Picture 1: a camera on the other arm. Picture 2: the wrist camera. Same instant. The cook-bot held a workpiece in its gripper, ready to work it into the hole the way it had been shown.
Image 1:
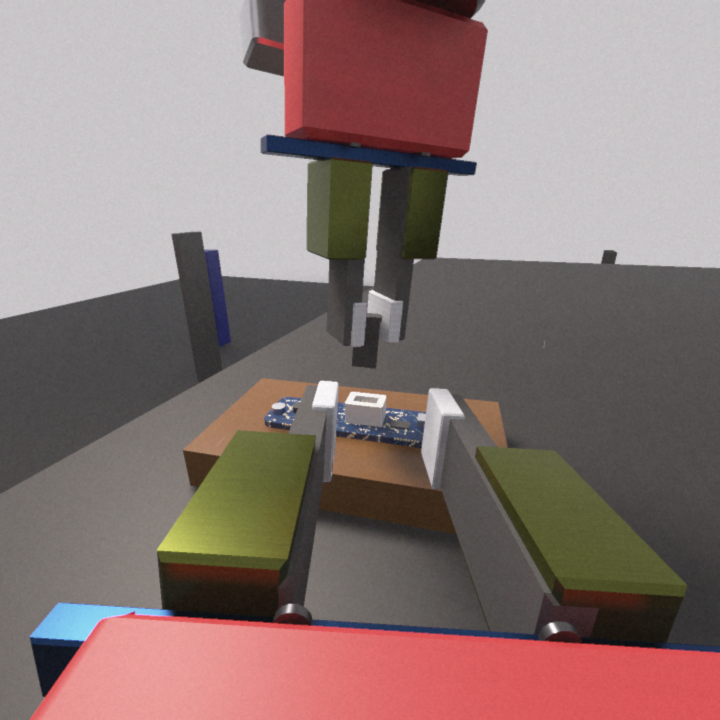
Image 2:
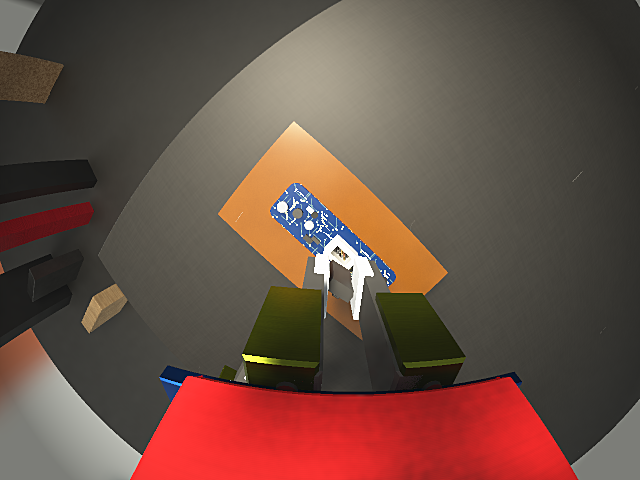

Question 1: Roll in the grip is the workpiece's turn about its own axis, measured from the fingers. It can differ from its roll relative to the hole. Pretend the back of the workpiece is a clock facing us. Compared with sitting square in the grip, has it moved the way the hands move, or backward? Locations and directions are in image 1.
It has moved the way the hands move, 31°.
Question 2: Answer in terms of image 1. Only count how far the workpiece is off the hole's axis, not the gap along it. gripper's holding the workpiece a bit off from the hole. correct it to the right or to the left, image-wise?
to the right
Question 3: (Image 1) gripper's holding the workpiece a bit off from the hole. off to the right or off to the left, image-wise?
to the left
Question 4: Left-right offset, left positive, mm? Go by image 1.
1.0 mm
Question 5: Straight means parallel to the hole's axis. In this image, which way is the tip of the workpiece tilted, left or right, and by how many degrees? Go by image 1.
Left, 4 degrees
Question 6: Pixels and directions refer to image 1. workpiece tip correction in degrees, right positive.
4
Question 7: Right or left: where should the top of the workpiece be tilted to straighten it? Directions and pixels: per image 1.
left
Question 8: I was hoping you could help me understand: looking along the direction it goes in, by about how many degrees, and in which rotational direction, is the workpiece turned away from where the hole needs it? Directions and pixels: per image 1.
8° counterclockwise
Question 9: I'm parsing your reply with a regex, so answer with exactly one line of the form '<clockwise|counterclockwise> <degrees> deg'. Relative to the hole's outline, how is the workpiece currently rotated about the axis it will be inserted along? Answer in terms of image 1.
counterclockwise 8 deg
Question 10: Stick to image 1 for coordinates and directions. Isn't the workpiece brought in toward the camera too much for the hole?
Yes
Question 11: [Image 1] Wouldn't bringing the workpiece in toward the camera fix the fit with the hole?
No
